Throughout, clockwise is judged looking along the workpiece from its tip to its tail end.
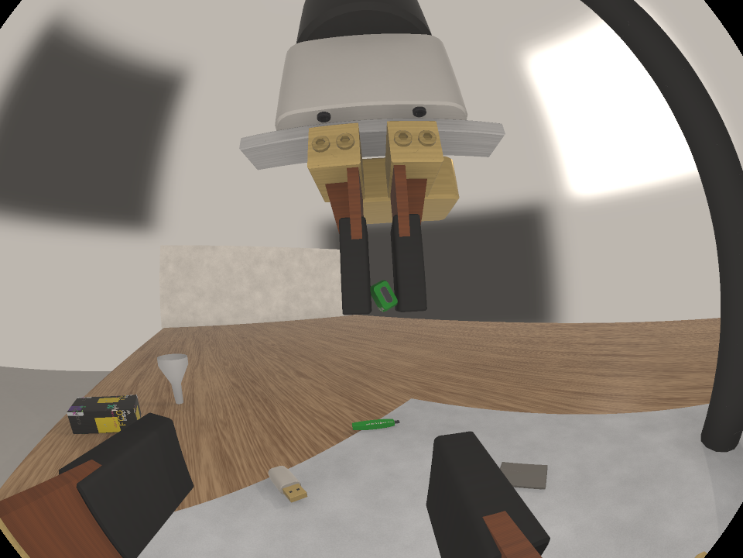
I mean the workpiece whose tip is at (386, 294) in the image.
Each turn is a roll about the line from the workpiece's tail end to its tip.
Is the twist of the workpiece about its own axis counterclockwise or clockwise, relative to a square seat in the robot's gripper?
Counterclockwise
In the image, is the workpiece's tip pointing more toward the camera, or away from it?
Toward
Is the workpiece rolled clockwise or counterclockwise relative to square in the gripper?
Counterclockwise
